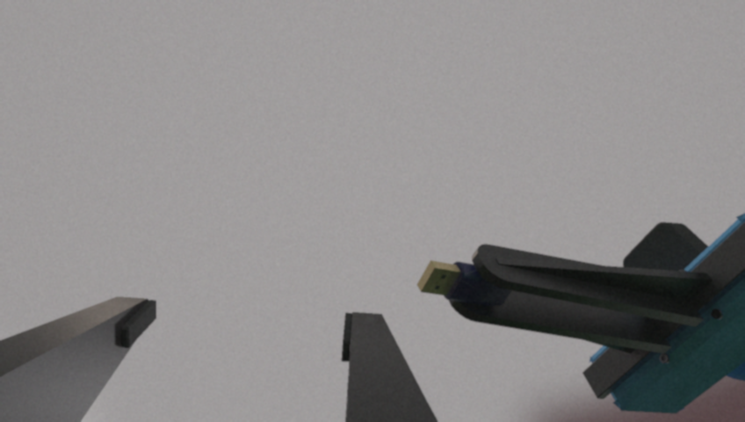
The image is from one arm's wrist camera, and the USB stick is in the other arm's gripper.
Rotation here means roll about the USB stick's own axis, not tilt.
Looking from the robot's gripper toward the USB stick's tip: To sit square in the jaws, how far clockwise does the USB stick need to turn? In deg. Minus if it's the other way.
-8
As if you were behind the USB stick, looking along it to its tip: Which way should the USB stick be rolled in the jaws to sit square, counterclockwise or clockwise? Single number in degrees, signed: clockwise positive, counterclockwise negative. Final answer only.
-8
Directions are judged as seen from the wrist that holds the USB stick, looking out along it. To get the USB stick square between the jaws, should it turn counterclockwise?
Yes
